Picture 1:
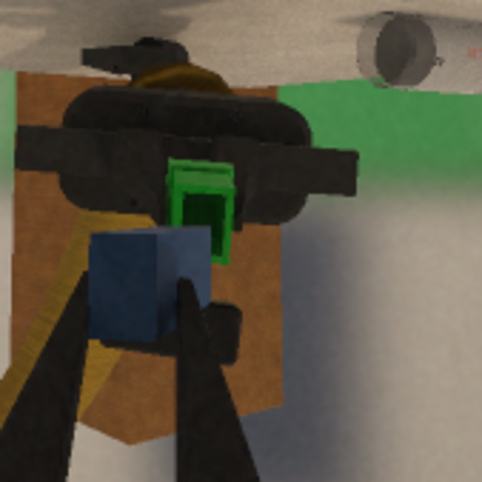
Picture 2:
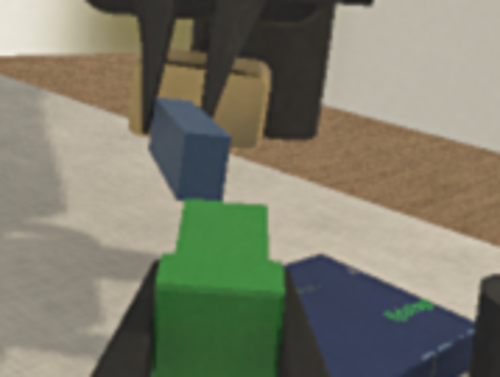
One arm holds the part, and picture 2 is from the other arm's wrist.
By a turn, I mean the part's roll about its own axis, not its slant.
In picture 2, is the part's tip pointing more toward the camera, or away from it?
Toward
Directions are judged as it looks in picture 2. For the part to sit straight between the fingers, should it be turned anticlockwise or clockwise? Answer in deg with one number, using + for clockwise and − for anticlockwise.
-4
